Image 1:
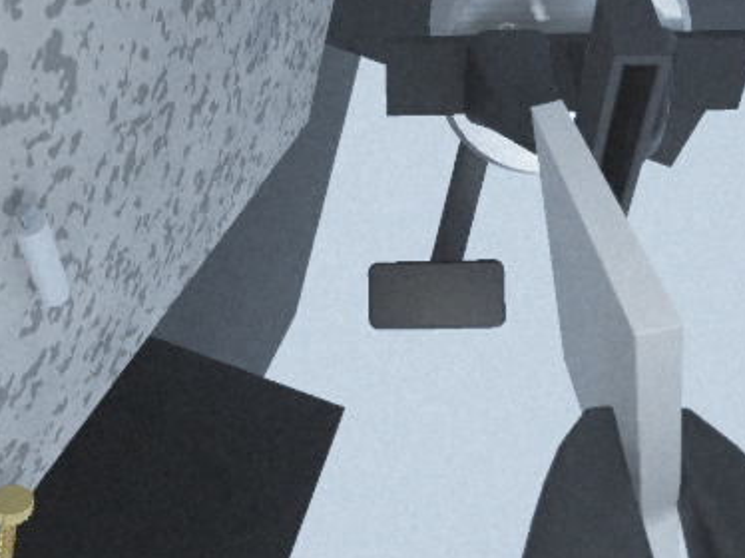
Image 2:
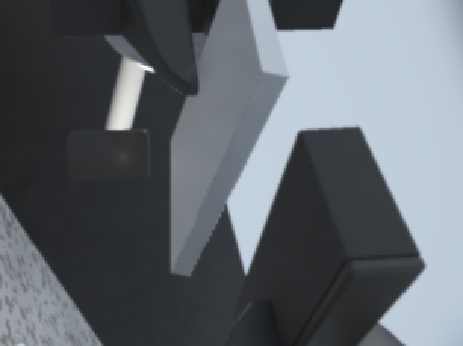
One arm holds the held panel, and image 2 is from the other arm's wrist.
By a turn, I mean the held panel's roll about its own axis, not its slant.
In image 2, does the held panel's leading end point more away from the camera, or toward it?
toward
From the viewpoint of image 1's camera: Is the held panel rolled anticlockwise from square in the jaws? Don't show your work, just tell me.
yes
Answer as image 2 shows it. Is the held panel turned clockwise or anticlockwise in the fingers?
clockwise
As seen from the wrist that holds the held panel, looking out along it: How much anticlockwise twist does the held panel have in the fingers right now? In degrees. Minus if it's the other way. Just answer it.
12
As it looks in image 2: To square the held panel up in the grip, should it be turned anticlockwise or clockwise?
anticlockwise
